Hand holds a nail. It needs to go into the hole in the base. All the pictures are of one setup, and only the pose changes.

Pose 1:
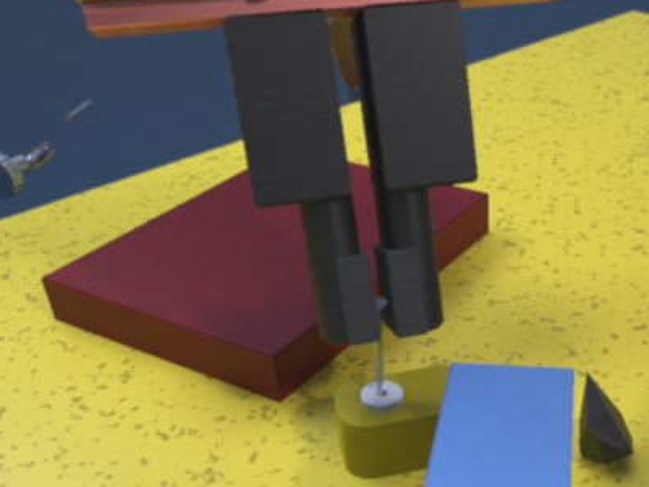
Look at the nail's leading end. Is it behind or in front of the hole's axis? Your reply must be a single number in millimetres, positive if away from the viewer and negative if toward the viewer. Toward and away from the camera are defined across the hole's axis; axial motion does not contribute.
1.5
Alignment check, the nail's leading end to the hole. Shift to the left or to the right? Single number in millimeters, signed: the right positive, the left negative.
0.5
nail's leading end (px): [379, 389]

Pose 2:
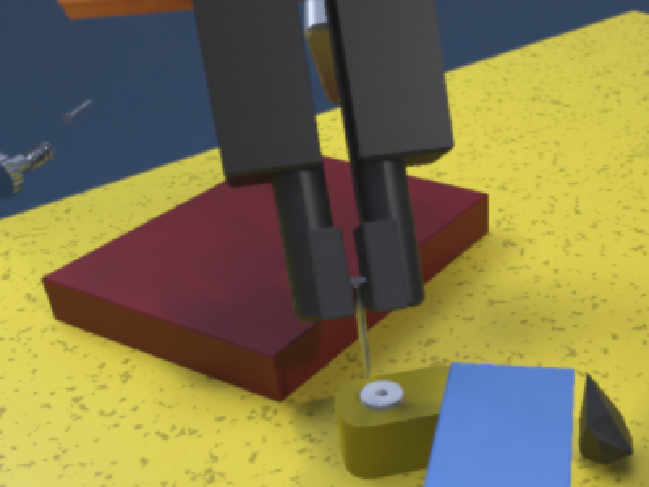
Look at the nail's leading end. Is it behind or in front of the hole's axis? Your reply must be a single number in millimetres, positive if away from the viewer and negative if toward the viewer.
-3.9
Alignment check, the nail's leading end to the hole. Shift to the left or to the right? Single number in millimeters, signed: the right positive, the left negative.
3.3
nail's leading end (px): [368, 378]

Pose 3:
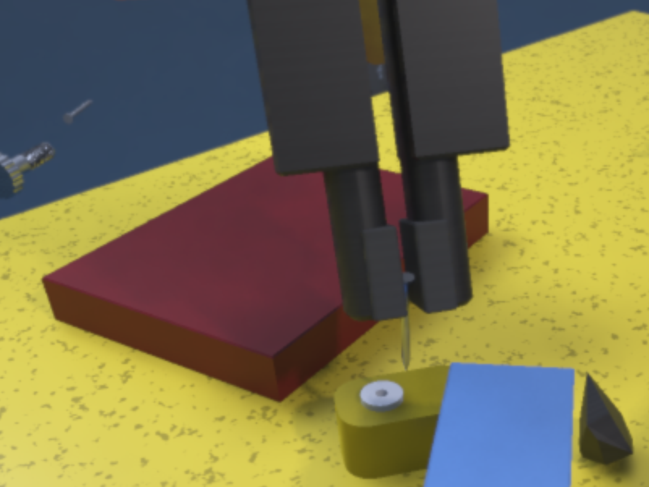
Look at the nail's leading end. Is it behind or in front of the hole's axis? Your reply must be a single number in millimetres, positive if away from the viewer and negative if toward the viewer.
-3.8
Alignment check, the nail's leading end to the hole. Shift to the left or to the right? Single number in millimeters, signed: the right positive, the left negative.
-7.2
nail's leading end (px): [406, 370]

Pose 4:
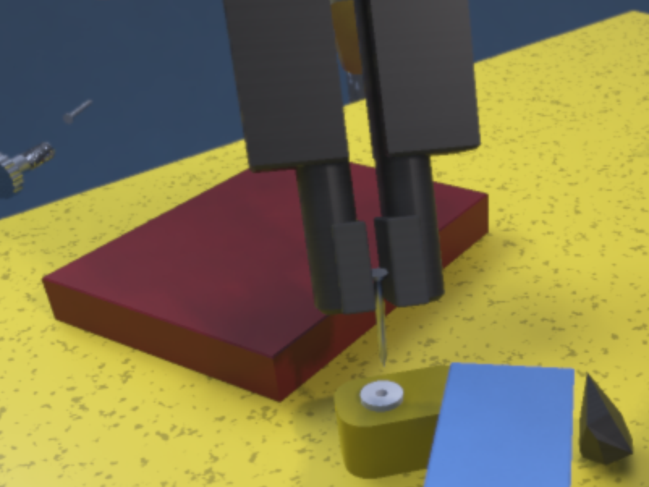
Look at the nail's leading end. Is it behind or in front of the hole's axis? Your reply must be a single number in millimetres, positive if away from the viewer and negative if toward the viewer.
0.7
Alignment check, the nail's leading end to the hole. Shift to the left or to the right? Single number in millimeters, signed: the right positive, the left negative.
-1.3
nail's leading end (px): [383, 366]

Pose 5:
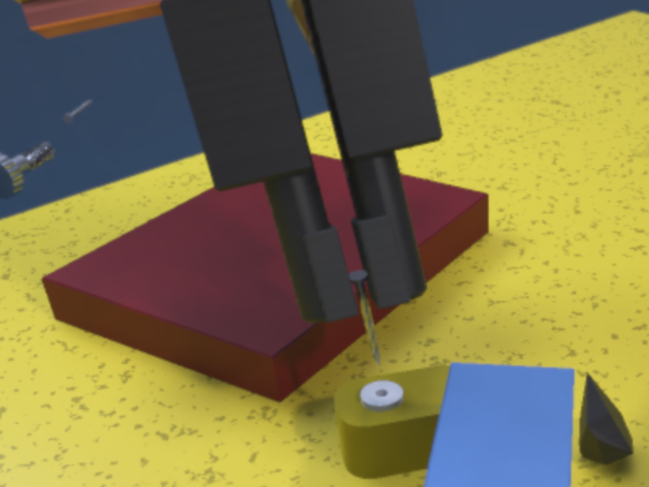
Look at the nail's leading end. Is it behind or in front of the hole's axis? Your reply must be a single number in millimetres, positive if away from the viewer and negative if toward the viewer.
2.1
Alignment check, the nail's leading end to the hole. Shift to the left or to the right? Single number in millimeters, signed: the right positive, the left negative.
0.1
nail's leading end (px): [378, 365]

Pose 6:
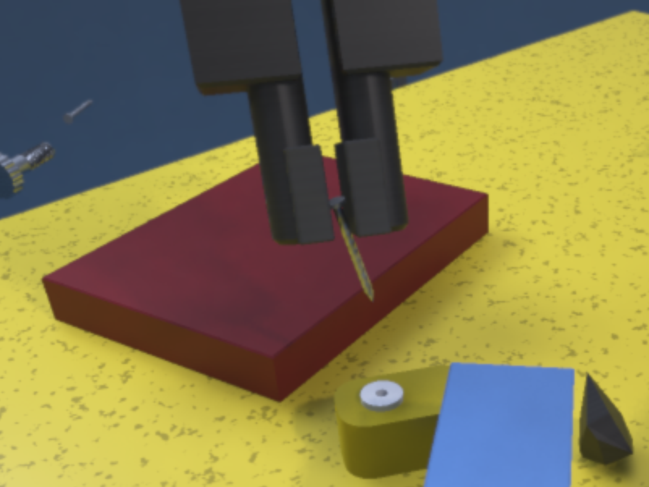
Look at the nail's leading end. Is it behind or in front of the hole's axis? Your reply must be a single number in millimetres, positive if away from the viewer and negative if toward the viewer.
1.5
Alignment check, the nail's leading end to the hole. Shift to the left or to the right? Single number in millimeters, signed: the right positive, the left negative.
0.2
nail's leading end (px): [372, 301]

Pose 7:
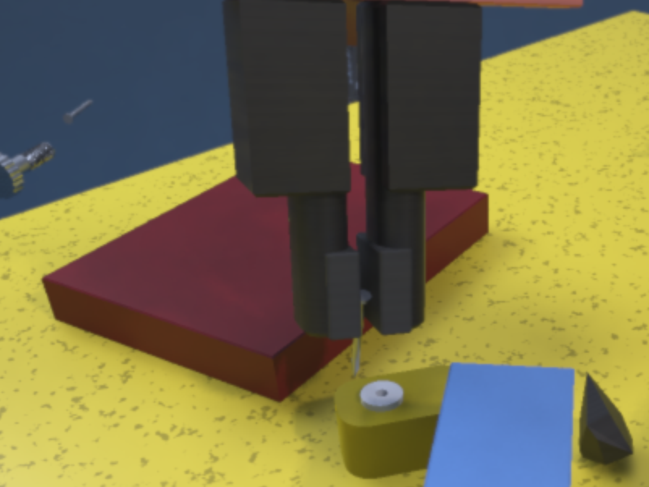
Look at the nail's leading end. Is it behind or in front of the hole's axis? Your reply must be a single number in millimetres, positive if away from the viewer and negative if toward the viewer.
5.2
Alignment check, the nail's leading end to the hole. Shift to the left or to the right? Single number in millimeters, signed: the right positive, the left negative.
7.2
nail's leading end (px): [354, 377]

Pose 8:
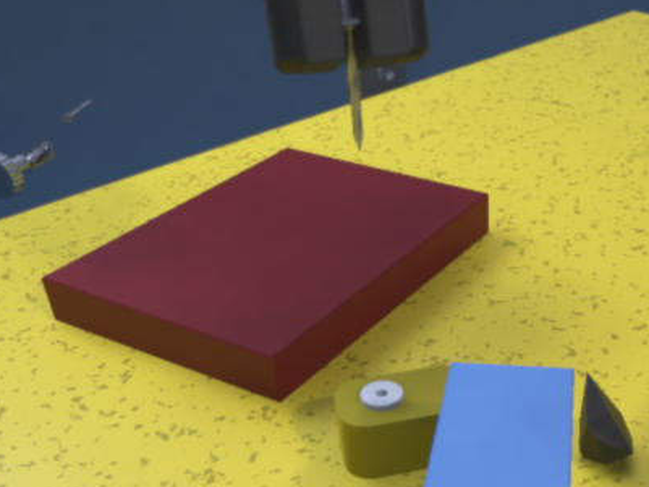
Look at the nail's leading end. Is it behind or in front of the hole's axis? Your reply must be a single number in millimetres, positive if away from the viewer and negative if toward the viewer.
0.0
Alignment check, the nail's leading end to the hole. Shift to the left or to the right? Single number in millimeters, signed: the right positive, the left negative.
0.0
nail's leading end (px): [359, 150]
